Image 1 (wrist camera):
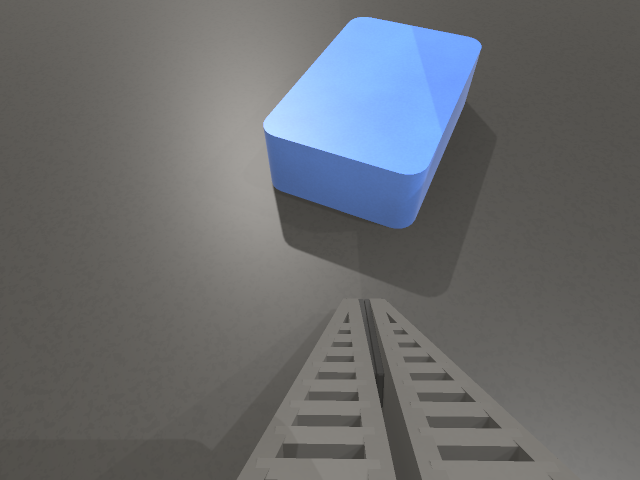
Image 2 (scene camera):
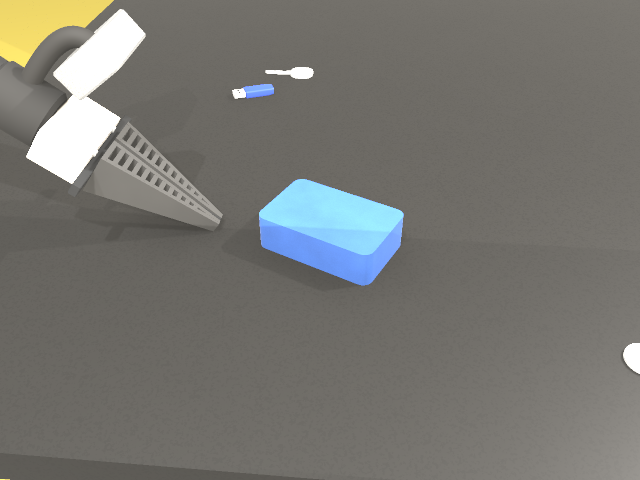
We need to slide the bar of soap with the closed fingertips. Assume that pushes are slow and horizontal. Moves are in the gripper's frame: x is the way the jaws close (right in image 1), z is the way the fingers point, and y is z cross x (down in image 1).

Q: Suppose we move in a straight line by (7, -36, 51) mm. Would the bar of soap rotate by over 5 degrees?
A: No.

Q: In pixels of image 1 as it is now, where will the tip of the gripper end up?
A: (374, 167)

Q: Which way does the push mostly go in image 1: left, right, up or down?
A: up

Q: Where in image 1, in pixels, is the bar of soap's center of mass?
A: (378, 110)

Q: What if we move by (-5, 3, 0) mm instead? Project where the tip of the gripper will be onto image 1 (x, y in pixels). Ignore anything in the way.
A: (345, 322)
